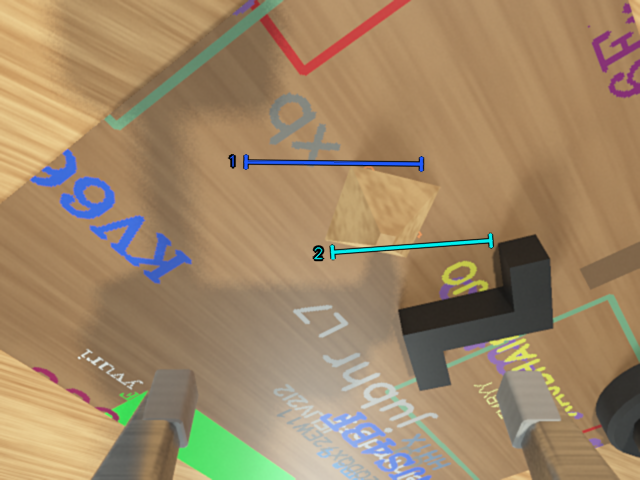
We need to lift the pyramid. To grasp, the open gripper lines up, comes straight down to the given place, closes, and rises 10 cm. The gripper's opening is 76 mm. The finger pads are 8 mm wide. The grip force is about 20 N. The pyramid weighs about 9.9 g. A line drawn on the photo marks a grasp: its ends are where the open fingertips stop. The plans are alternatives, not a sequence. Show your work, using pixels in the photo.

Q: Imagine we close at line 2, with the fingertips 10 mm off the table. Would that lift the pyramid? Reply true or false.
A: Open fingertips: [332, 252] and [490, 240]
Way in: clear.
The fingers overlap it by 7 mm from their tips.
They meet a corner or a slope.
That's too steep for friction to hold.
Answer: false

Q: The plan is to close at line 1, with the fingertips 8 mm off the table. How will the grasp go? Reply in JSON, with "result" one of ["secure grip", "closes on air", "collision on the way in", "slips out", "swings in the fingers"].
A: Open fingertips: [246, 162] and [421, 164]
Way in: clear.
Between the pads: nothing. They close 9 mm to the side of it.
Answer: {"result": "closes on air"}
